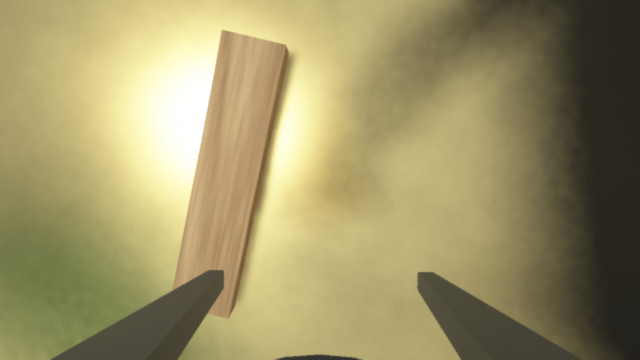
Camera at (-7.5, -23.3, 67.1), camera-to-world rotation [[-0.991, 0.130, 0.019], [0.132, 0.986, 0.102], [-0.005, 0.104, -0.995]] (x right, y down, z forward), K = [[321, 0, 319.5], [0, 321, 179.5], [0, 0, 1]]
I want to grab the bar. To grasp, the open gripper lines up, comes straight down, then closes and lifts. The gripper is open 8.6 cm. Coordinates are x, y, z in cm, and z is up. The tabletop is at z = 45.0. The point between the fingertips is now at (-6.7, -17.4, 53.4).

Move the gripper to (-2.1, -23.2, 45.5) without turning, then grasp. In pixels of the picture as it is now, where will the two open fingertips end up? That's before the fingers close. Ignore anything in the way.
(177, 157) and (305, 158)

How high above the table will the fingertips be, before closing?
0.5 cm

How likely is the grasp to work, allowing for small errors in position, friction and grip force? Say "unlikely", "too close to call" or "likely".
likely
